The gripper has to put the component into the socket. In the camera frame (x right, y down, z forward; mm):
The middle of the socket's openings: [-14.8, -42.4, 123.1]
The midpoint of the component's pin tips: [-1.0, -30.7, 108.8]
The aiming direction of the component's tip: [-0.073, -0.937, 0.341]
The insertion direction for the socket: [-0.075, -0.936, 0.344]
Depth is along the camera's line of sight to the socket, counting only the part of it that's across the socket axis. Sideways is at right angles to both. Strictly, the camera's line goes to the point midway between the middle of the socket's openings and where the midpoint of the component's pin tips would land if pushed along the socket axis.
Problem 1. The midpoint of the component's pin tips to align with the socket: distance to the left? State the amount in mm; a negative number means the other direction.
12.3
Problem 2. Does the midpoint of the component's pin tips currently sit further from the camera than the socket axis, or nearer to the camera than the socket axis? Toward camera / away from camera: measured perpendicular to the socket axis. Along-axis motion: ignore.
Nearer
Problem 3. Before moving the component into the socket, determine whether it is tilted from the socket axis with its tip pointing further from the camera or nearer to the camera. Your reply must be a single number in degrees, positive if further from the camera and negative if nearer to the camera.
0
